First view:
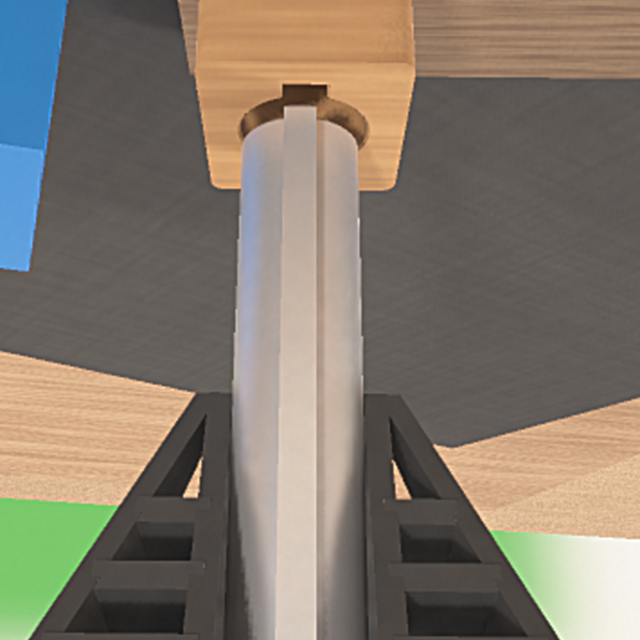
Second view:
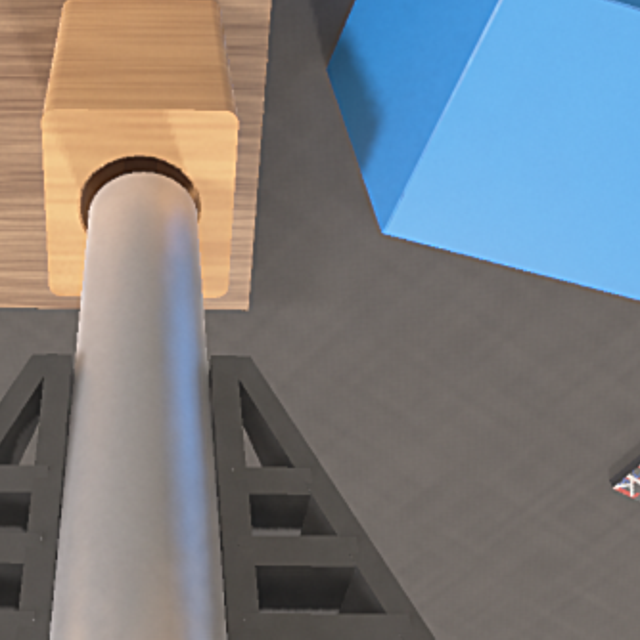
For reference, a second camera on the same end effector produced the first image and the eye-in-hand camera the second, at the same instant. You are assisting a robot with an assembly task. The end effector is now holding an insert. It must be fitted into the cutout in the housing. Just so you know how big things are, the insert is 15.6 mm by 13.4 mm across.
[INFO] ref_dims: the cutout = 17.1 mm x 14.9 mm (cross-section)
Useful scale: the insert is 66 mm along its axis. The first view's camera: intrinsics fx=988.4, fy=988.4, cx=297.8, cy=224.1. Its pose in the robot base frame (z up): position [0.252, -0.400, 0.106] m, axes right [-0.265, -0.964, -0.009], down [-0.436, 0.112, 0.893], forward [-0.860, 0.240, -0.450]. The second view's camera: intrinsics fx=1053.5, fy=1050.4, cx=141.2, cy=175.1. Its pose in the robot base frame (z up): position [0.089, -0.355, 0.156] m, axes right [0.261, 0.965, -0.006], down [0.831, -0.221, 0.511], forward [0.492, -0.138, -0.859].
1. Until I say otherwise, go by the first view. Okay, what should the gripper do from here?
It's lined up and straight, so guide it straight in.
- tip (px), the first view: (299, 143)
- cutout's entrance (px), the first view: (304, 132)
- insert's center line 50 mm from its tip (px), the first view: (296, 600)
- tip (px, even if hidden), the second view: (143, 215)
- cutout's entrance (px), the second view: (139, 208)
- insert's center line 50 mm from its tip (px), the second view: (139, 541)
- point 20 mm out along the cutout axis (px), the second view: (137, 306)
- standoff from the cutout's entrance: 0.16 cm
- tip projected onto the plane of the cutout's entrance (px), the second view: (143, 208)
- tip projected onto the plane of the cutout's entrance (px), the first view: (299, 132)
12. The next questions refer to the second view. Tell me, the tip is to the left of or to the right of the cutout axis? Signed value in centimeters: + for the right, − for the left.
0.05
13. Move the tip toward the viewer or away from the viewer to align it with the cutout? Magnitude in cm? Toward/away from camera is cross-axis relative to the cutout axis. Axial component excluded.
toward, 0.01 cm
